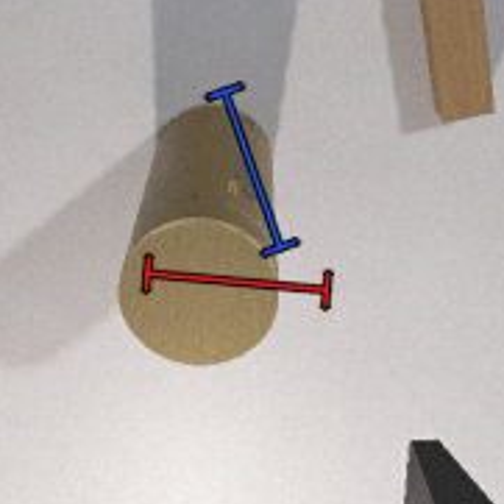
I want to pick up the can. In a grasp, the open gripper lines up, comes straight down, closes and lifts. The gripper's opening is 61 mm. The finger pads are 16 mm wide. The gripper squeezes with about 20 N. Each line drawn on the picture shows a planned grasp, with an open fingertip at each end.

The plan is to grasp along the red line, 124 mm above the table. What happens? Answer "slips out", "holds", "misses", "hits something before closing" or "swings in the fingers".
hits something before closing
